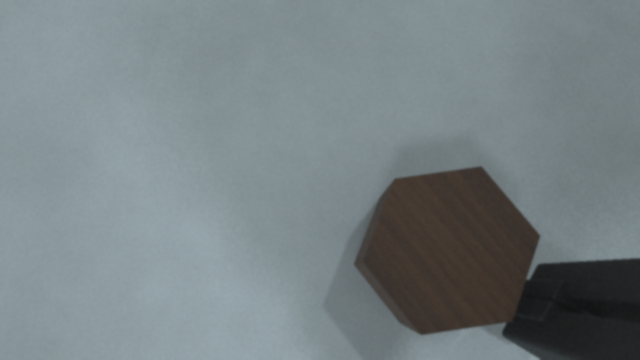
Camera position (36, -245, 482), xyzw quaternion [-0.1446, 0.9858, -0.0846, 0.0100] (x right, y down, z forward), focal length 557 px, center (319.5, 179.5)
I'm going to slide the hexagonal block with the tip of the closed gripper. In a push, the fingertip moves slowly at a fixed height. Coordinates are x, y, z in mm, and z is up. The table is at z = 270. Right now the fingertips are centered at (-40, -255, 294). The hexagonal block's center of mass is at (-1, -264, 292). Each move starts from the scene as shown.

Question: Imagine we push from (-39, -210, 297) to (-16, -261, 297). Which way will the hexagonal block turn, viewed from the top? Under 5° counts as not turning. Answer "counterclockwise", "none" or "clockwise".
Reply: counterclockwise

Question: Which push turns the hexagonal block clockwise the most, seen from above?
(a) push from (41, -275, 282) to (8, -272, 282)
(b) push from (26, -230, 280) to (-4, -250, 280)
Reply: (a)

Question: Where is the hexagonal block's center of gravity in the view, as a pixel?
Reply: (437, 251)

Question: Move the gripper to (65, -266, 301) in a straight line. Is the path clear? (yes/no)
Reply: no

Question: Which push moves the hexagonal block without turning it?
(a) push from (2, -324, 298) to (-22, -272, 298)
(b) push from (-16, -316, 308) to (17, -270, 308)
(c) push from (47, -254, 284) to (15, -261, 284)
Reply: (c)
